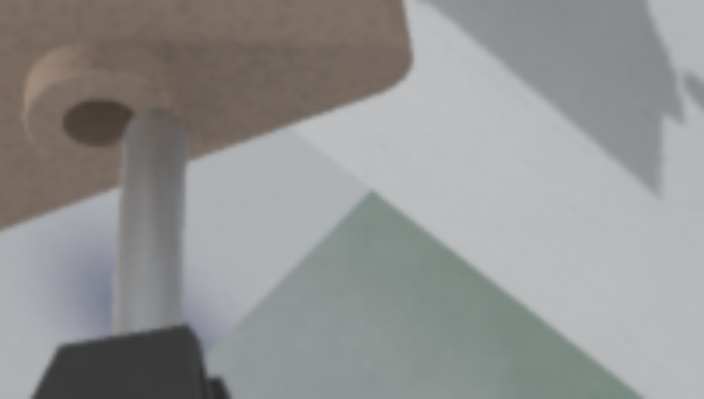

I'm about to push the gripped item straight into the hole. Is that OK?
No. Swing the gripped item's rear end 3 degrees right, pivoting on its tip. Move the gripped item 7 mm left and 3 mm to the far side. Then guide it straight in.
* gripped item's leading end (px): [156, 116]
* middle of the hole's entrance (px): [100, 123]
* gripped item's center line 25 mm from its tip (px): [148, 290]
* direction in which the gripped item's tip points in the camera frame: [-0.03, -0.84, 0.54]
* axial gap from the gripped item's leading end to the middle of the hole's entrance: 1 mm
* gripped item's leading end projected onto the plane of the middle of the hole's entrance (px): [156, 108]
